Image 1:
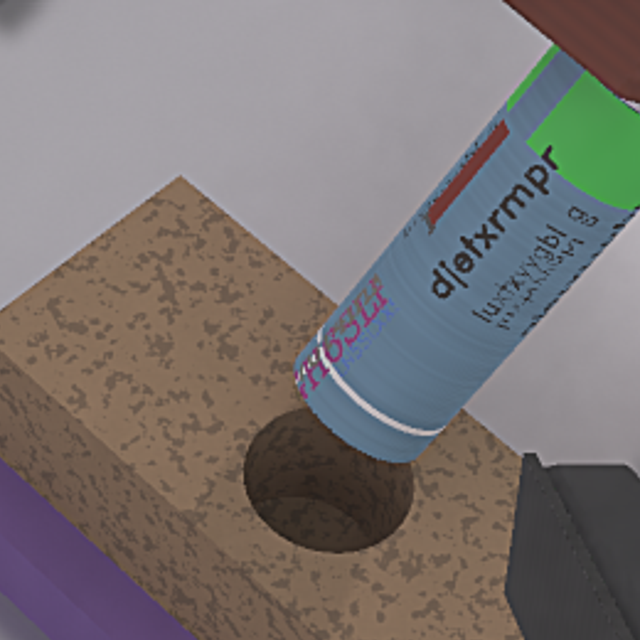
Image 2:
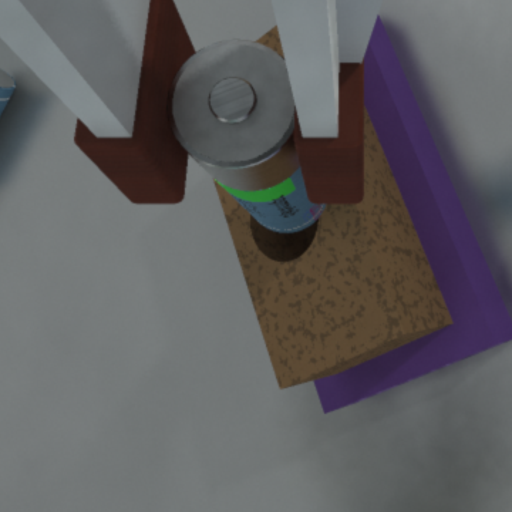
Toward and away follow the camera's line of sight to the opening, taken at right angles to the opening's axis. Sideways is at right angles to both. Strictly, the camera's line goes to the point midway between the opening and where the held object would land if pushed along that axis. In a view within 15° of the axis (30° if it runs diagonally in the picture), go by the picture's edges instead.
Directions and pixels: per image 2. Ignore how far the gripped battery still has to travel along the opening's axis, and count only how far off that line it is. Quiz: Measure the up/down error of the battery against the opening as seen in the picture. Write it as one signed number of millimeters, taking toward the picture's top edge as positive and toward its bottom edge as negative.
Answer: +6 mm

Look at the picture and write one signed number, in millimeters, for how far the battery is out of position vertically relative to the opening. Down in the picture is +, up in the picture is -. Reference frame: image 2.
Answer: -6 mm

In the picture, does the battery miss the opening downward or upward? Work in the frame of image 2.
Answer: It misses upward in the picture.

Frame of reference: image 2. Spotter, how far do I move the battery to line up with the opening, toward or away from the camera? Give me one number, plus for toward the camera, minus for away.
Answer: -5 mm

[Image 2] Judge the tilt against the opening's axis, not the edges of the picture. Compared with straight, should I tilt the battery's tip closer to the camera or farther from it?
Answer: Closer to the camera.

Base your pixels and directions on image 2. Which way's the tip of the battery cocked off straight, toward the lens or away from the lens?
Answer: Away

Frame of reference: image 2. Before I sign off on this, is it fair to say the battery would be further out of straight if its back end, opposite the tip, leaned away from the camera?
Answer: No

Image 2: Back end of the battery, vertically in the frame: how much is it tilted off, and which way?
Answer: 9°, up

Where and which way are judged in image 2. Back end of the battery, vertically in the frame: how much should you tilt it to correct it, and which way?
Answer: 9°, down
